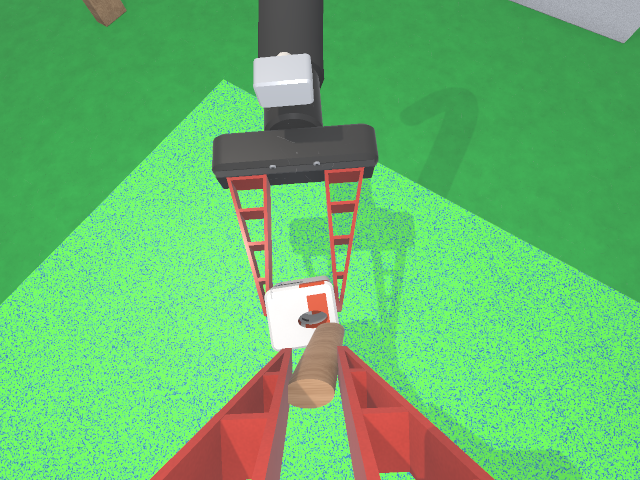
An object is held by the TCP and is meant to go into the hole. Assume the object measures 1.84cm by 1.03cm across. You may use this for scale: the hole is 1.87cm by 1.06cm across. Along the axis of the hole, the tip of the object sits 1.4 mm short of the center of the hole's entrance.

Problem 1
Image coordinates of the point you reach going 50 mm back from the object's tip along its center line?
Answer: (320, 359)
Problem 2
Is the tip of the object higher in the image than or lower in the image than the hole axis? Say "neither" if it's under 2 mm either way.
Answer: lower
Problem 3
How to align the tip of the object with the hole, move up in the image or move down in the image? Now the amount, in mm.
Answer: up, 6.7 mm
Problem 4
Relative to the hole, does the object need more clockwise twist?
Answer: No.
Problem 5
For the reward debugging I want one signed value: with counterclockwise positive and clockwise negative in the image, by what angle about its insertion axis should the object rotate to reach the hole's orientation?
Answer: 3°
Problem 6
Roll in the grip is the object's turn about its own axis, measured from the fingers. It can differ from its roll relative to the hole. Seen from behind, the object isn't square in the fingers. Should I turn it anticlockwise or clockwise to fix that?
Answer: clockwise
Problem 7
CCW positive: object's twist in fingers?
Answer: +4°
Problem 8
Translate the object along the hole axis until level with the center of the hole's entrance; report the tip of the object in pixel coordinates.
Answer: (329, 330)
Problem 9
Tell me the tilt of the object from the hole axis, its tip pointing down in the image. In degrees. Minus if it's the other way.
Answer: -1
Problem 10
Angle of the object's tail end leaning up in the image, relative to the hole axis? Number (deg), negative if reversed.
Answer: -1
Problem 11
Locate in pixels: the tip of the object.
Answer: (329, 330)
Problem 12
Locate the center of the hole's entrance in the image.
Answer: (312, 319)
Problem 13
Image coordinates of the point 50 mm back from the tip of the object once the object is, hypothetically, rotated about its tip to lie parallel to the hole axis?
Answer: (334, 358)
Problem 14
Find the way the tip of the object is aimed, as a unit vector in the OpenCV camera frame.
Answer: [0.12, 0.02, 0.99]
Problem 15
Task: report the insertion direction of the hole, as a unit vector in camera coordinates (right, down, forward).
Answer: [-0.02, 0.03, 1.00]
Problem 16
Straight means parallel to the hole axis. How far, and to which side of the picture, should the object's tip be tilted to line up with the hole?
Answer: 8° to the left
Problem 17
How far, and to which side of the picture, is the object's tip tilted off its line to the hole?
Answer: 8° to the right
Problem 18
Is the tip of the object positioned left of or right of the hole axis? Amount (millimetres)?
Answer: right, 10.4 mm
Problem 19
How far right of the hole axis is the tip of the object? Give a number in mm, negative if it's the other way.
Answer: 10.4
